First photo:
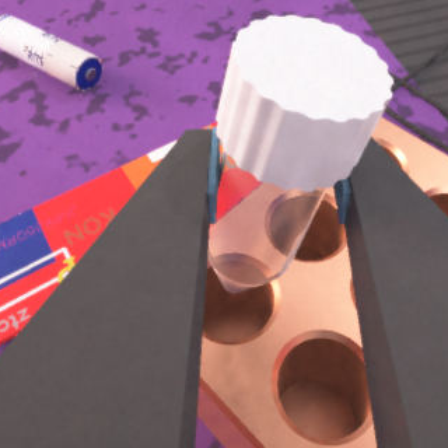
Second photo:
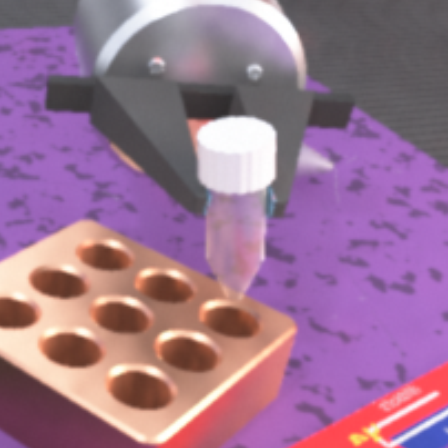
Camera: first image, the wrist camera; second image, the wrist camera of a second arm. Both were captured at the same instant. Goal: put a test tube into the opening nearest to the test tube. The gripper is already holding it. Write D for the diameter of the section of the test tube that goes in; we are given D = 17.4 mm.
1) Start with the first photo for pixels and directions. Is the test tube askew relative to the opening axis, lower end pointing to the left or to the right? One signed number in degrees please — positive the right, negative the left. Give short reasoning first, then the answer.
Lower end at [233, 283]
50 mm back along its center line: [297, 107]
If it were straight, that would be at [224, 108]
The difference has a component of 73.5 px to the right
At about 7.11 px/mm, that's 73.5 / 7.11 = 10.3 mm
Its tail end leans asin(10.3 / 50) = 12° that way, so its lower end points to the left
Answer: -12

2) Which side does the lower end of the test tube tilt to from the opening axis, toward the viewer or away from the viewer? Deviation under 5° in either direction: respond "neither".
neither

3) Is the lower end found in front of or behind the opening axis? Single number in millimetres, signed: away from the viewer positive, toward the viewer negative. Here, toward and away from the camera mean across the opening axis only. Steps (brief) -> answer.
The first photo: lower end at [233, 283], opening at [232, 296]
The second photo: lower end at [234, 296], opening at [231, 318]
Let g be the gap along the axis, d the offset away from the first photo's camera, and s the offset to the right in the first photo
s ≈ 0.4 mm
In the first photo it looks 2.4 mm out along the axis: 0.44 g + 0.9 d = 2.4
In the second photo it looks 7.2 mm out along the axis: 0.84 g - 0.49 d - 0.23 s = 7.2
Solving: g = 8.0 mm, d = -1.2 mm
Answer: -1.2
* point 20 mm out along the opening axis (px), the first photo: [229, 247]
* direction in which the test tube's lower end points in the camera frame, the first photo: [-0.21, 0.72, 0.67]
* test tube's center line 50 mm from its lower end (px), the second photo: [235, 159]
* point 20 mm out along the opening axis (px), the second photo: [244, 266]
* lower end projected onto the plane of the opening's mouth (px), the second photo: [229, 316]
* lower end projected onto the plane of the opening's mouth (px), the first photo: [234, 301]

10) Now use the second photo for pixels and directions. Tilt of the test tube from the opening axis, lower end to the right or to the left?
right

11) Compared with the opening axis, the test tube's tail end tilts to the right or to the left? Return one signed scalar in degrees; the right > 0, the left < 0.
-11
